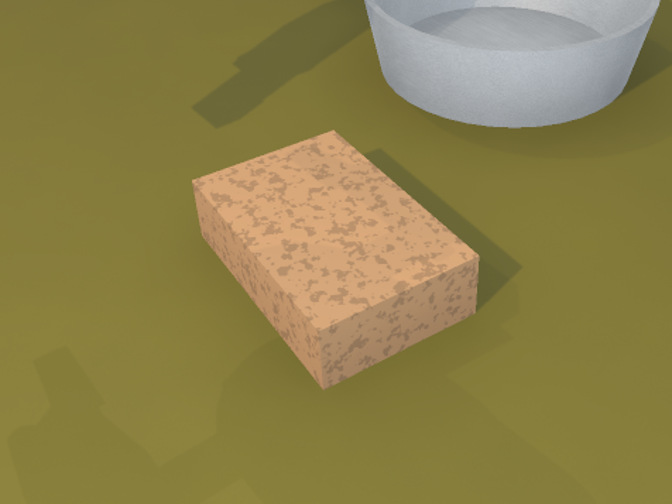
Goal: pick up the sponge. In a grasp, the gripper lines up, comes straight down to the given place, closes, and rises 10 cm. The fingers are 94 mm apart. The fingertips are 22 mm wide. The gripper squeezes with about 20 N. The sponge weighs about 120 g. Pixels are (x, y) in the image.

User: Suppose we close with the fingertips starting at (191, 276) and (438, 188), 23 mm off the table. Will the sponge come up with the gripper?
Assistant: Yes
